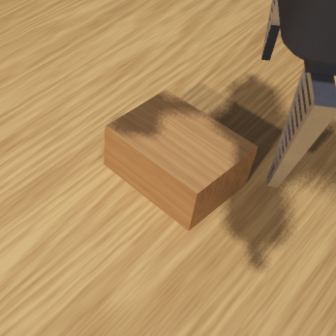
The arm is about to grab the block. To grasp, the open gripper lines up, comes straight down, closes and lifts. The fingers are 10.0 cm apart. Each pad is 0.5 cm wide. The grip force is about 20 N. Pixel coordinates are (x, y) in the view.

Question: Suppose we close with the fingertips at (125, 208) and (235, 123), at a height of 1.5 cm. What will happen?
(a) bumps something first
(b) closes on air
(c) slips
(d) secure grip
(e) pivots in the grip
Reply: d
